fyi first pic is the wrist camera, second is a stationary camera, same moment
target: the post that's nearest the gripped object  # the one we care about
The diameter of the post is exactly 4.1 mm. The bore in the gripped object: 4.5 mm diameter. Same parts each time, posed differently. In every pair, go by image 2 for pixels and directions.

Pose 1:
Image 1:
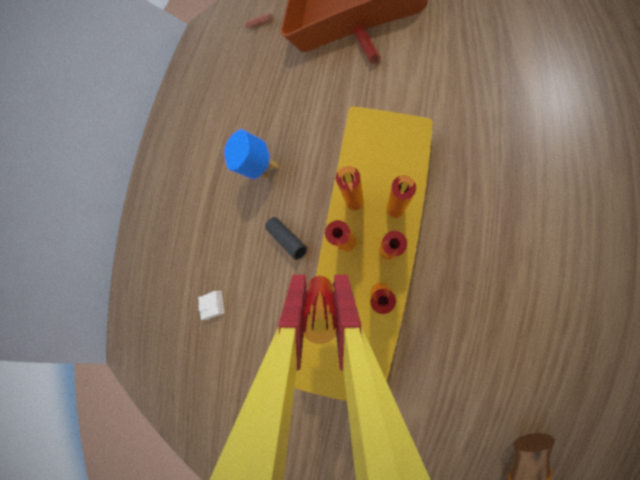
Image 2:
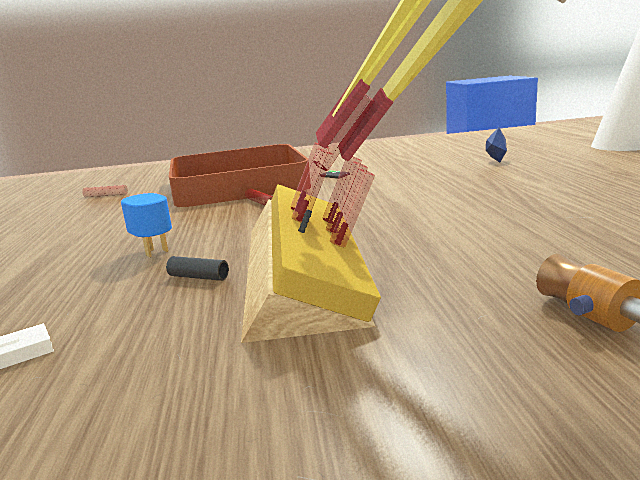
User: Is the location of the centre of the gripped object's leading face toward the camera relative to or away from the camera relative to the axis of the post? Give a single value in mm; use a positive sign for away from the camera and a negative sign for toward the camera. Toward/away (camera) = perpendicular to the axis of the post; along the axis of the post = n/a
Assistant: -0.7
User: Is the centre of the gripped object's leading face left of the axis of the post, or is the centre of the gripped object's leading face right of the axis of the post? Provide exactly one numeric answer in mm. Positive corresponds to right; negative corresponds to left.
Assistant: -3.3
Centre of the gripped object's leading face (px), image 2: (320, 165)

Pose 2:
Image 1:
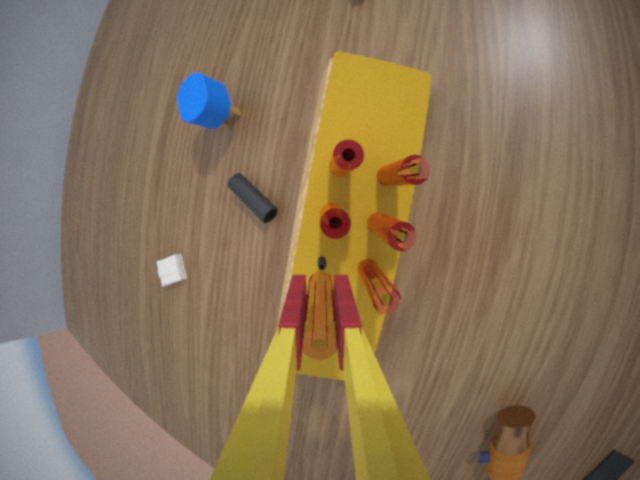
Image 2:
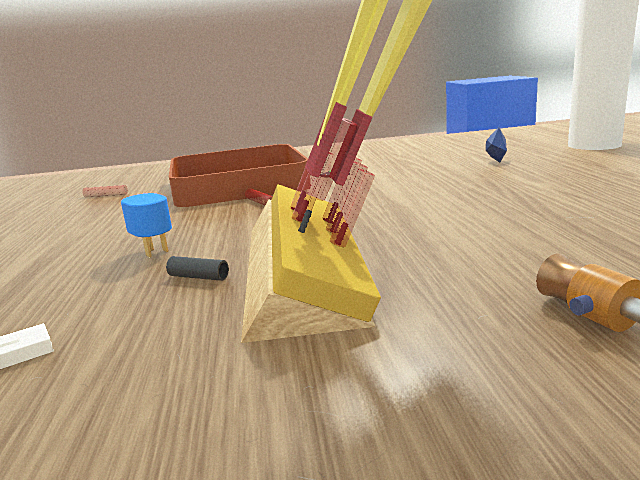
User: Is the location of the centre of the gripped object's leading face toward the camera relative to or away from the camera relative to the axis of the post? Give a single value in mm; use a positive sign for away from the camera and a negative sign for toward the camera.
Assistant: -4.0
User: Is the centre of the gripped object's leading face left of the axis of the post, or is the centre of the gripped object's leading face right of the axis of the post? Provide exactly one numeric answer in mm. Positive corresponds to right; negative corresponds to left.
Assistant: 0.8
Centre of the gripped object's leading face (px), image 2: (316, 196)

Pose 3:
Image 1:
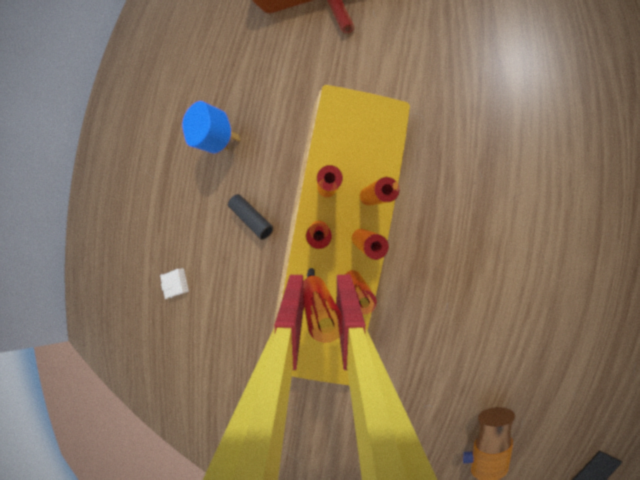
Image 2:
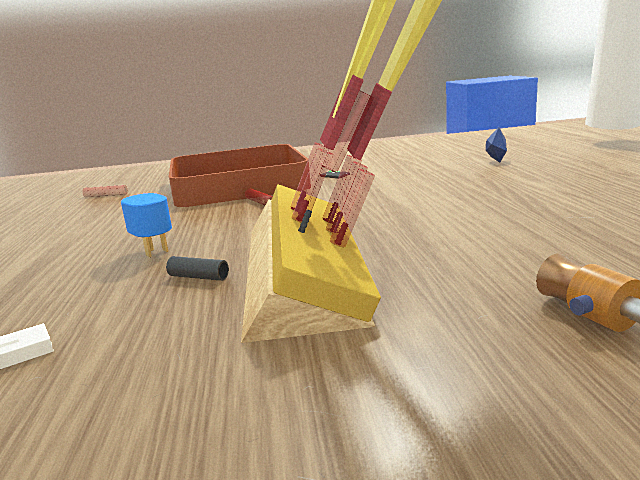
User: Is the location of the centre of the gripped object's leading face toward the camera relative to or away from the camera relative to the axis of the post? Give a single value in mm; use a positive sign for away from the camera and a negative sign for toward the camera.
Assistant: 1.3
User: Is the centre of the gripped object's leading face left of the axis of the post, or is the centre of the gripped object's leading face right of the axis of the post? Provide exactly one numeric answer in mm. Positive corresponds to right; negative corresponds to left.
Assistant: 1.6
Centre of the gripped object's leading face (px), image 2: (328, 168)
